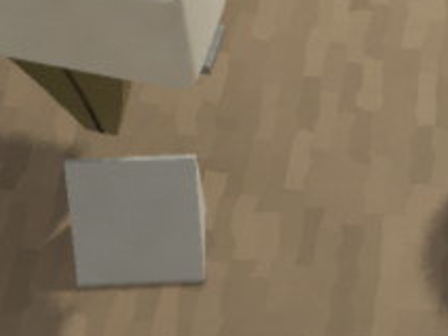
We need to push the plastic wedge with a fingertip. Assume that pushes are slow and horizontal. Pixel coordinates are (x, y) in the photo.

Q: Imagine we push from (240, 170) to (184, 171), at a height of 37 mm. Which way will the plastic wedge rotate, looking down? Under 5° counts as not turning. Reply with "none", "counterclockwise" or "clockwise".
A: counterclockwise
